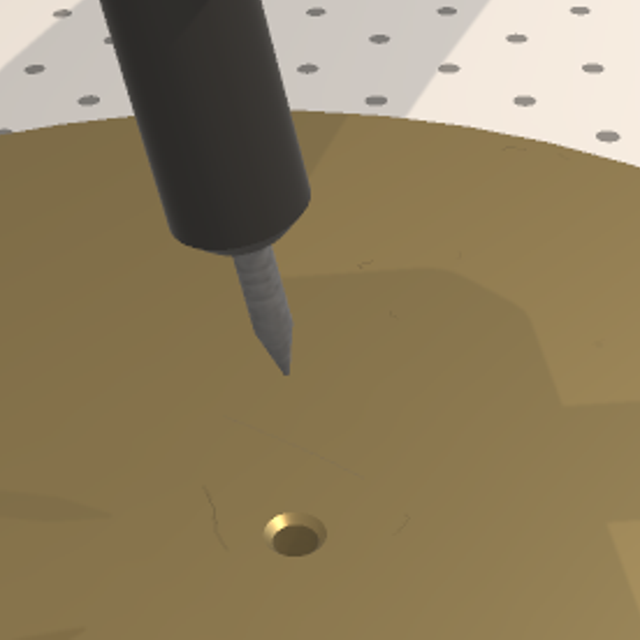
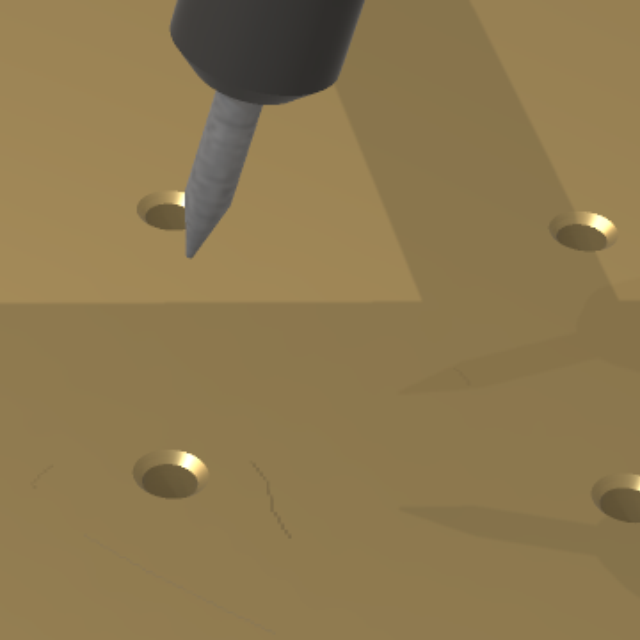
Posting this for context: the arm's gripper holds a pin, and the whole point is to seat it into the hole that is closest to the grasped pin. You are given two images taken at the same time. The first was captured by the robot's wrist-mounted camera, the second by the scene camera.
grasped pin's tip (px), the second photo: (189, 256)
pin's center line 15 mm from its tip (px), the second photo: (247, 72)
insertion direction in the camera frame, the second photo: [-0.02, 0.73, 0.69]
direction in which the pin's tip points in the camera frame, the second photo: [-0.21, 0.73, 0.65]
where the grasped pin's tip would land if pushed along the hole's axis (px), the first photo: (295, 547)
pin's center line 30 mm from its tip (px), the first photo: (199, 64)
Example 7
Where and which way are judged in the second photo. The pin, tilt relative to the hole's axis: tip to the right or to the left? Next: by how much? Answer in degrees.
left, 10°
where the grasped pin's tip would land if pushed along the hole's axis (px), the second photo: (170, 459)
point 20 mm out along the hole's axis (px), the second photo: (192, 251)
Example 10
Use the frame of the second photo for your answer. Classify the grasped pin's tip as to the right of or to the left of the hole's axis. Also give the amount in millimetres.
left, 0.2 mm
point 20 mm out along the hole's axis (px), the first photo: (285, 346)
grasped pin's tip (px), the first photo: (286, 373)
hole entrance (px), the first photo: (295, 534)
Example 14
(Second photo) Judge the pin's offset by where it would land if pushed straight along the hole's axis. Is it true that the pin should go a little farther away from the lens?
No
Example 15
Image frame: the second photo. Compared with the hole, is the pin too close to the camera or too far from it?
Too far
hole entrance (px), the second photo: (170, 474)
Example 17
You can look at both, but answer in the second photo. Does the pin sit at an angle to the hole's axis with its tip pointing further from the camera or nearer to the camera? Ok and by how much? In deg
nearer, 3°
